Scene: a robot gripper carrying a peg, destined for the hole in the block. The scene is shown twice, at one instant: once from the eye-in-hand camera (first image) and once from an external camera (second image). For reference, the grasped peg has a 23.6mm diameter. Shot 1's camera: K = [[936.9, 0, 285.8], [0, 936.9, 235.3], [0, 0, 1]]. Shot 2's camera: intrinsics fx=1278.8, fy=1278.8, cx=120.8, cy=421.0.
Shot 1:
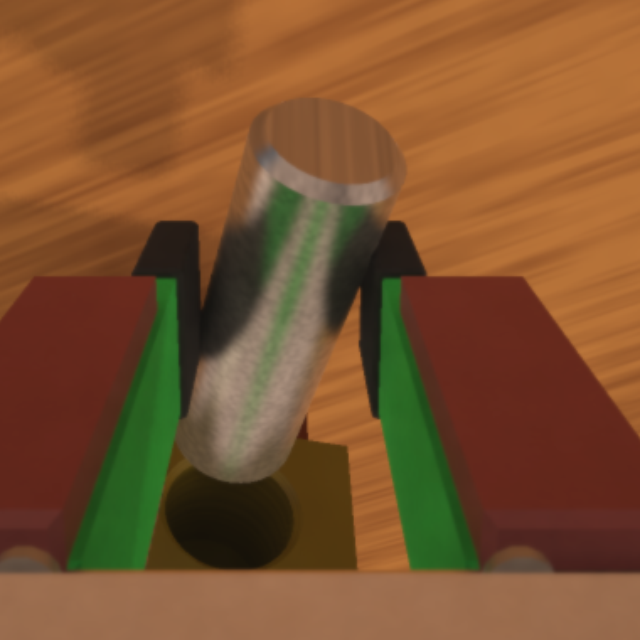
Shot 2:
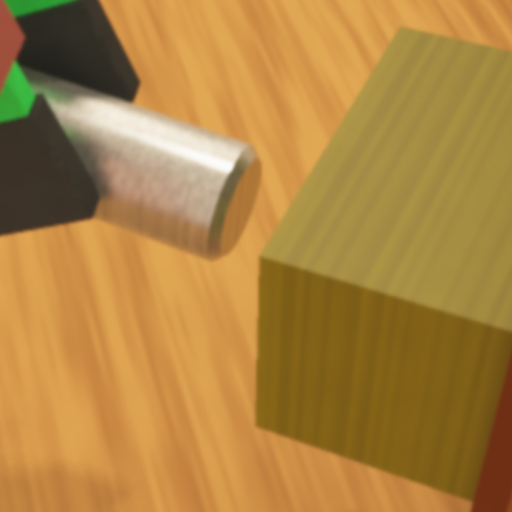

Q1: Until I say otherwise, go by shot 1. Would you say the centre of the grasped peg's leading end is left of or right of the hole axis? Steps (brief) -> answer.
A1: Leading end at [231, 435], hole at [231, 507]
Gap along the axis ≈ 18.4 mm
Pushed straight in, it lands at [213, 492]
Its miss has a component of 22.2 px left
Scale that way ≈ 4.86 px/mm
Offset = 22.2 / 4.86 = 4.6 mm
Answer: left
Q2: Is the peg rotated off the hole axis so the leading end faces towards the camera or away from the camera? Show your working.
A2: If it were straight, the peg would be seen about 41° from end-on
It's seen about 36° from end-on
Its tail end leans 41 - 36 = 5° towards the camera, so its leading end points away from the camera
Answer: away
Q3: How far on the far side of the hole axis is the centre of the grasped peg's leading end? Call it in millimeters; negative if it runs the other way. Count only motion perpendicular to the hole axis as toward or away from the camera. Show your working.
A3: Shot 1: leading end at [231, 435], hole at [231, 507]
Shot 2: leading end at [241, 207], hole at [340, 207]
Let g be the gap along the axis, d the offset away from shot 1's camera, and s the offset to the right in shot 1
s ≈ -4.6 mm
In shot 1 it looks 12.8 mm out along the axis: 0.6 g + 0.8 d + 0.02 s = 12.8
In shot 2 it looks 18.1 mm out along the axis: 0.97 g - 0.19 d - 0.13 s = 18.1
Solving: g = 18.5 mm, d = 2.3 mm
Answer: +2.3
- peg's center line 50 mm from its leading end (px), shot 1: [292, 256]
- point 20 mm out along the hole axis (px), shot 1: [252, 445]
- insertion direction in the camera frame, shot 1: [-0.24, 0.77, 0.59]
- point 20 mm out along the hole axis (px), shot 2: [242, 180]
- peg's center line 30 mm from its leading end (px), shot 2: [103, 158]
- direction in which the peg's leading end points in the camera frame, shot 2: [0.89, 0.37, -0.26]
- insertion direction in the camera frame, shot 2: [0.89, 0.32, -0.33]
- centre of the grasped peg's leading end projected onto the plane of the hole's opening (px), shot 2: [331, 233]
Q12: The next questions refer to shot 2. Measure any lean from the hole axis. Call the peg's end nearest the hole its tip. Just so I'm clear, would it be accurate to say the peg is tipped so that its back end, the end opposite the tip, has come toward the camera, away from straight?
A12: Yes
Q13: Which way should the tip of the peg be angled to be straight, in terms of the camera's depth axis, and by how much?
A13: Toward the camera, 4°
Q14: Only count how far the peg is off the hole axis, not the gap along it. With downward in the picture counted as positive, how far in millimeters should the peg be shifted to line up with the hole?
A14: -5.0 mm
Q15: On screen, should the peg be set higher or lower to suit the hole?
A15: higher
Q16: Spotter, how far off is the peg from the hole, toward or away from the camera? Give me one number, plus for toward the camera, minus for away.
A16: +0.7 mm
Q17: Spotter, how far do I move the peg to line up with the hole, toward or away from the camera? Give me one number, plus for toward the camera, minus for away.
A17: -0.7 mm
